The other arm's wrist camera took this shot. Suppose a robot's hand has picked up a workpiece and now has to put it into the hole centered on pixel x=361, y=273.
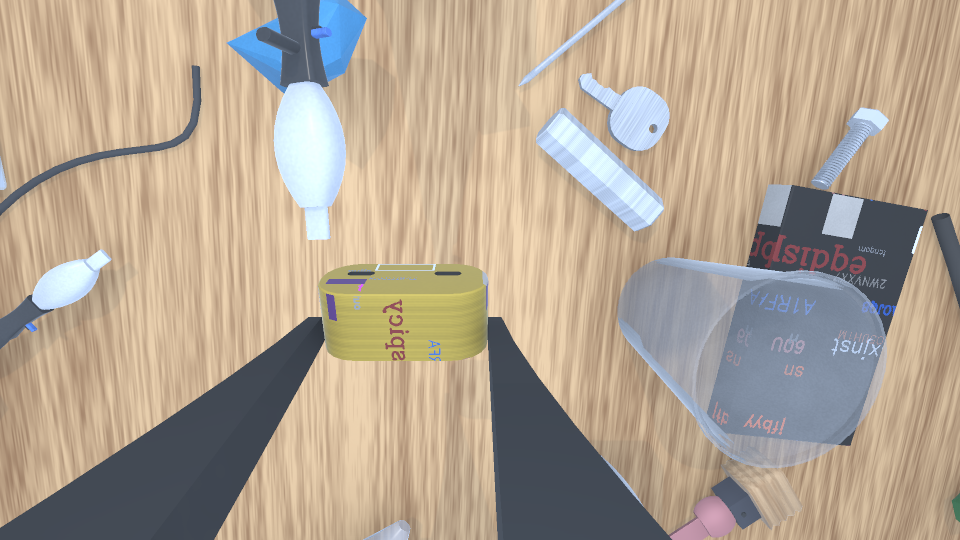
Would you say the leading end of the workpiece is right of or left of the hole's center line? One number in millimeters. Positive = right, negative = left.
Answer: -8.4

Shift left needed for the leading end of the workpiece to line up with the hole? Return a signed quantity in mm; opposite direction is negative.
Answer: -8.4

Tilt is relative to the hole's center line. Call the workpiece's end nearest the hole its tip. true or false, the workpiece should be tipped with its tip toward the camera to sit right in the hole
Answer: false

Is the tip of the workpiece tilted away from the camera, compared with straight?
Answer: No

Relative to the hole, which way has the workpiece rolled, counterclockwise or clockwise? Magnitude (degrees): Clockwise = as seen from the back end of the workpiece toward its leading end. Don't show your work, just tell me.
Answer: Clockwise, 16°

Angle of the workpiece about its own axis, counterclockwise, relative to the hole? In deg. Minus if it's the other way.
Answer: -16

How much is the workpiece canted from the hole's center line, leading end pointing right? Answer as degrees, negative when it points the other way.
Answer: -1
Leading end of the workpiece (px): (319, 239)
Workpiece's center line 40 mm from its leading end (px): (301, 50)
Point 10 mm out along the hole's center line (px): (357, 231)
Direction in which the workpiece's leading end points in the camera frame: [0.05, 0.99, 0.14]
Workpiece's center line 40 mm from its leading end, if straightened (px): (293, 40)
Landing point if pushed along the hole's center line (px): (323, 274)
